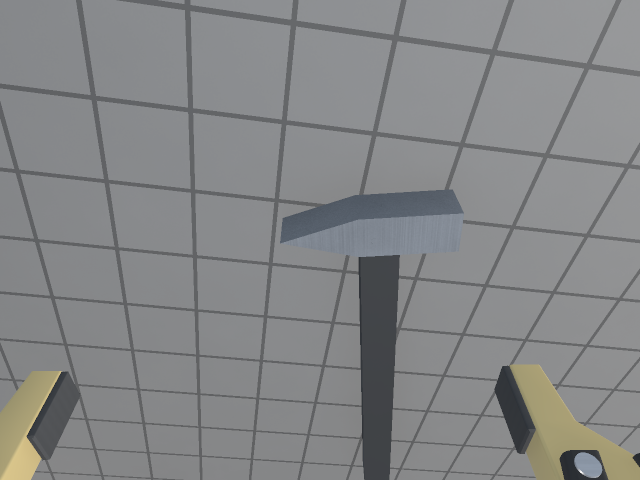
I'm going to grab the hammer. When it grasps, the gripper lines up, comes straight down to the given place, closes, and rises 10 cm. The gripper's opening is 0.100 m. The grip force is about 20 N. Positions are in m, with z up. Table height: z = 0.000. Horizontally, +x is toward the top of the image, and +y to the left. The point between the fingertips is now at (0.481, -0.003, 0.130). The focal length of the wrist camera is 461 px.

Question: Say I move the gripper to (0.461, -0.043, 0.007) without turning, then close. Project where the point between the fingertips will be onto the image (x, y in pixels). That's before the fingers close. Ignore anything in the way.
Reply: (383, 192)

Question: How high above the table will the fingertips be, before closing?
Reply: 0.007 m

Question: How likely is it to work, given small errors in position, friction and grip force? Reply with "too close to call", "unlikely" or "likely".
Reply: unlikely

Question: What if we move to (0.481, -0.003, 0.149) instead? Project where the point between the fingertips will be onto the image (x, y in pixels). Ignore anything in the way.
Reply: (281, 461)

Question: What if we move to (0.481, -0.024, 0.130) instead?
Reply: (373, 379)
